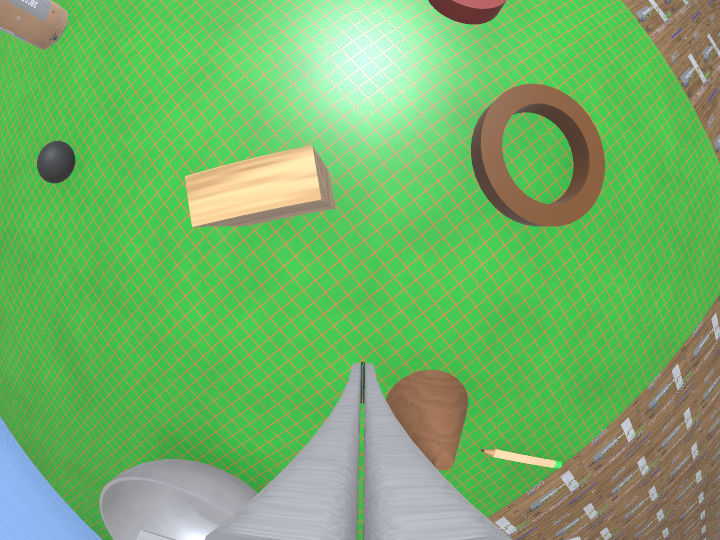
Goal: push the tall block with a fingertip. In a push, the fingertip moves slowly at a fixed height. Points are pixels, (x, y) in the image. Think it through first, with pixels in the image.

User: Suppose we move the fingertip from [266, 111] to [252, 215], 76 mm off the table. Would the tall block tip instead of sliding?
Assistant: Center of mass: [270, 193]
The push is 76 mm up, and the edge of the base is 15 mm past the center of mass.
Tipping takes table friction over about 0.2, and most tables have more.
Answer: Yes.
